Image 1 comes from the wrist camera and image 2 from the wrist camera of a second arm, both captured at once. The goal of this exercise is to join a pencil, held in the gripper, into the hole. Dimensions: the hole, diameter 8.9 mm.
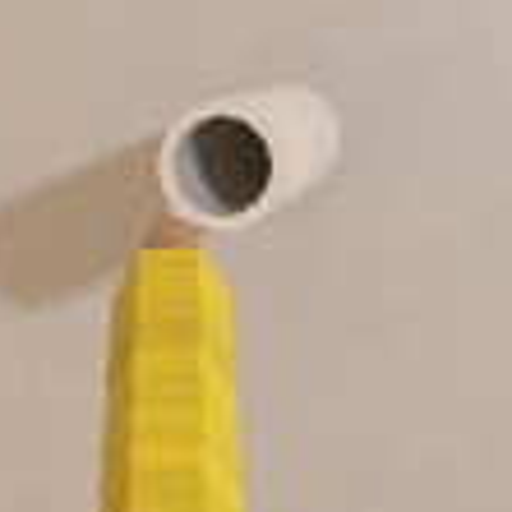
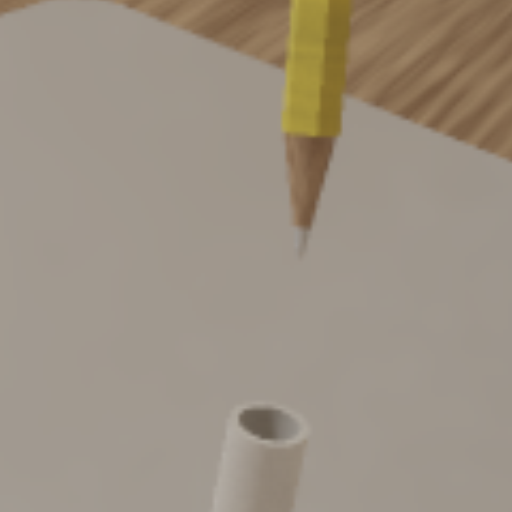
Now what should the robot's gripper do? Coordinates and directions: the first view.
Tilt the pencil's back end 11 degrees left and 15 degrees up in the image, pivoting on its leading end. Move the pencil 0.8 mm left and 1.2 mm up in the image. Then slide it straight in.
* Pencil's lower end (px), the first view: [171, 209]
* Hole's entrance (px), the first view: [222, 166]
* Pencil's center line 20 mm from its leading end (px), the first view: [170, 311]
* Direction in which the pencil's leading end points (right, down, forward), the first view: [0.00, -0.43, 0.90]
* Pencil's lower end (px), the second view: [299, 257]
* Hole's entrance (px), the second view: [269, 423]
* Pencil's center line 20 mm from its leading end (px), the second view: [312, 112]
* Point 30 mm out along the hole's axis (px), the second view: [305, 239]
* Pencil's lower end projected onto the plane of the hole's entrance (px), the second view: [267, 418]
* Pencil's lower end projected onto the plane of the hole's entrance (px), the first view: [231, 180]
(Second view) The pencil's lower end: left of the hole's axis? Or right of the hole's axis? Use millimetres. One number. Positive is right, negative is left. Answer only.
-0.4
